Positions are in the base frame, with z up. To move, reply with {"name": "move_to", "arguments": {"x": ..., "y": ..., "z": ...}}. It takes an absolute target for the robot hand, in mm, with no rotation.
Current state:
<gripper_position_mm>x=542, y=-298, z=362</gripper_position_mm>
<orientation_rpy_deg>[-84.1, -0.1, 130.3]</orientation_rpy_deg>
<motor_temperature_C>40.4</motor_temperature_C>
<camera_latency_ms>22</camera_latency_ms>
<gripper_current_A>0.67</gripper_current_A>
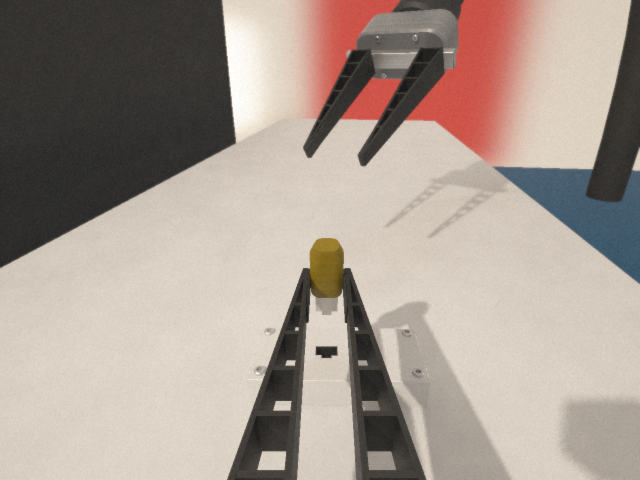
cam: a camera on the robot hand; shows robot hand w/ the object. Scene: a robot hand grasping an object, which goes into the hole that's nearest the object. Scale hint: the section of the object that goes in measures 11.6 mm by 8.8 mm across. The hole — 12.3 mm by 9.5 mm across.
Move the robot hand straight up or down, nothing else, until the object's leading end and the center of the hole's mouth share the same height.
{"name": "move_to", "arguments": {"x": 542, "y": -298, "z": 332}}
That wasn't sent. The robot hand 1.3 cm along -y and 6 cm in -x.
{"name": "move_to", "arguments": {"x": 482, "y": -311, "z": 362}}
